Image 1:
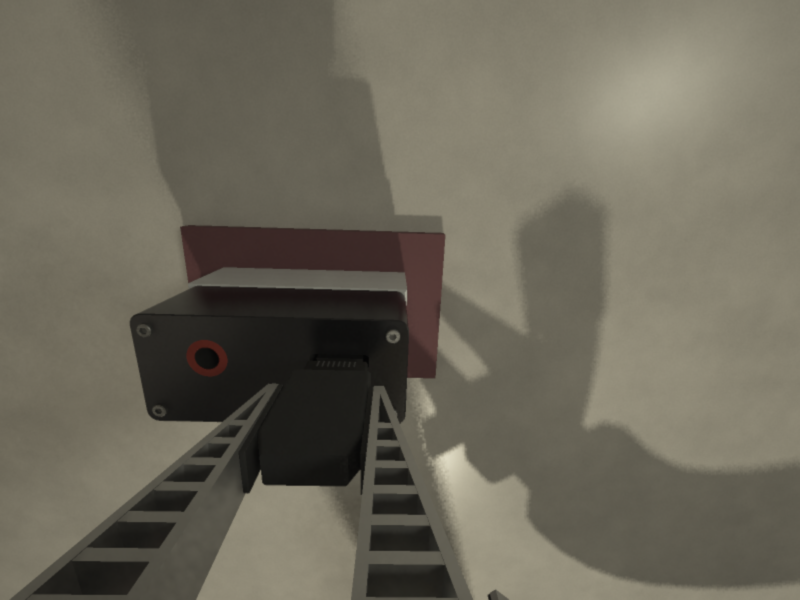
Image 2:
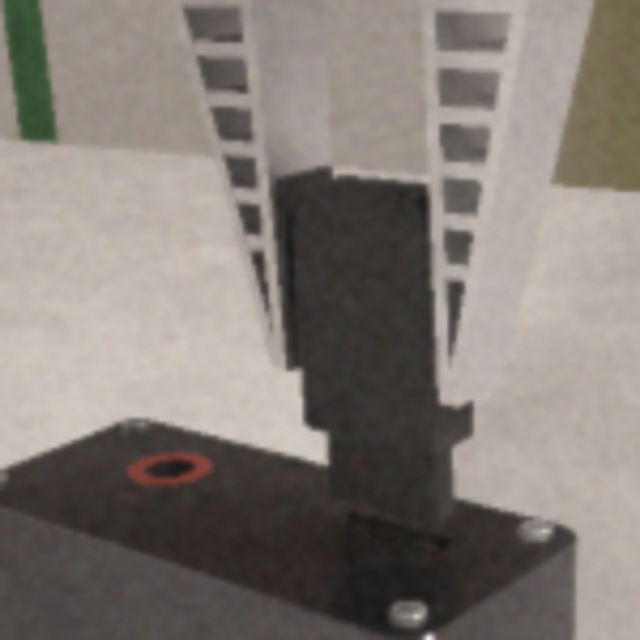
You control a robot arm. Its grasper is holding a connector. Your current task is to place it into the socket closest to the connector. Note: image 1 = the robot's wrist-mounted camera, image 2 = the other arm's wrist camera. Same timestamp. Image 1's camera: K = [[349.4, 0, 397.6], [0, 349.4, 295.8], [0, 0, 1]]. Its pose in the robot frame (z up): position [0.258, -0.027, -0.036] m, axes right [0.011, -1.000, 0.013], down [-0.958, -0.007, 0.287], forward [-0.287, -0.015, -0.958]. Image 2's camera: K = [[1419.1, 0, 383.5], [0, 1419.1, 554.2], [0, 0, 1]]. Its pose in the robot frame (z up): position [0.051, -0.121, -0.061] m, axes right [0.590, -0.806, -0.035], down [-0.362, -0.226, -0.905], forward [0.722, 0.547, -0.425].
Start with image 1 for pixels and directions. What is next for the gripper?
It's lined up and straight, so slide it straight in.
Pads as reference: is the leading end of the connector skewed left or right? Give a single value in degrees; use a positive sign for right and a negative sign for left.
0
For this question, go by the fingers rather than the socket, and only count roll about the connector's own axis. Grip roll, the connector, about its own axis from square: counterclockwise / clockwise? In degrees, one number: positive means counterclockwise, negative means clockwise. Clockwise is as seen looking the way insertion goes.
0
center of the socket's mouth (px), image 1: (339, 361)
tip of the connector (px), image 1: (337, 367)
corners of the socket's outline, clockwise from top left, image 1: (309, 353), (369, 355), (368, 368), (309, 367)
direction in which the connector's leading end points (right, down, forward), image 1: [-0.01, -0.29, 0.96]
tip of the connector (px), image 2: (390, 504)
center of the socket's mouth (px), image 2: (391, 531)
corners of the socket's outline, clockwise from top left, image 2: (325, 521), (347, 509), (459, 540), (438, 553)
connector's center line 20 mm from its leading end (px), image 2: (385, 371)
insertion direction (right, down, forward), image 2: [0.03, 0.90, 0.43]
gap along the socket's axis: 4.2 mm
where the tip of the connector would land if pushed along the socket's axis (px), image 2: (391, 531)
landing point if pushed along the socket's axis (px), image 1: (339, 361)
